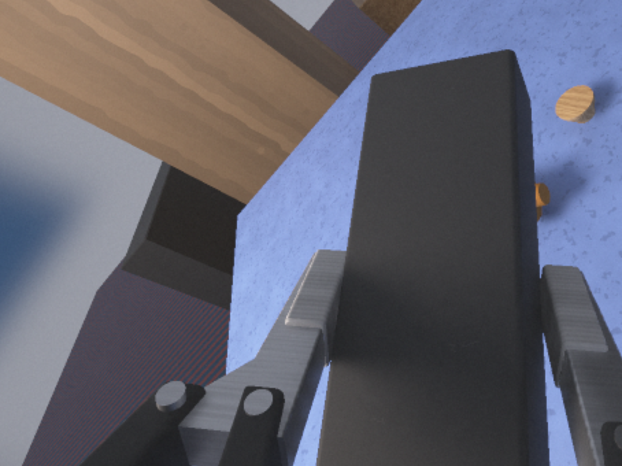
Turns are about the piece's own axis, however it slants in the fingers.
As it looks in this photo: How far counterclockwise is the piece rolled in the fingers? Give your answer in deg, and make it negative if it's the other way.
19
